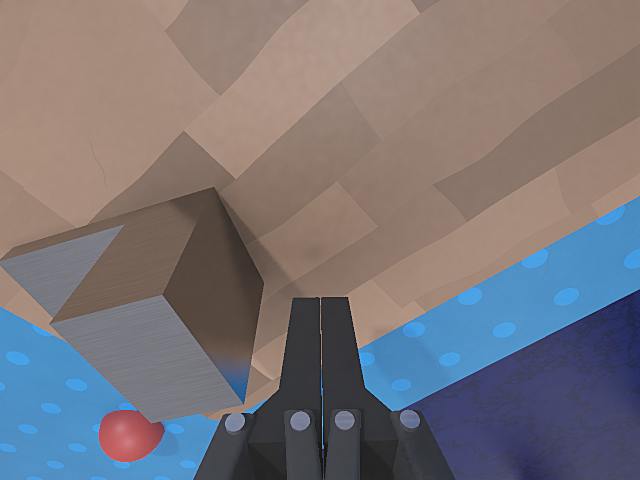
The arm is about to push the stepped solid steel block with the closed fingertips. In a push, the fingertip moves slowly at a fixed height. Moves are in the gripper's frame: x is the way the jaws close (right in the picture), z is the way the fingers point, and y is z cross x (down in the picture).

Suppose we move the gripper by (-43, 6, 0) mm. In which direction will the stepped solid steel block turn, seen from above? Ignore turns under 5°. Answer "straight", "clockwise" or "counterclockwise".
clockwise

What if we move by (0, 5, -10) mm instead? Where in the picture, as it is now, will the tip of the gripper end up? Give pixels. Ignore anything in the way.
(321, 352)

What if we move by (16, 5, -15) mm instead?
(372, 366)

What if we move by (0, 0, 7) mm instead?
(320, 306)
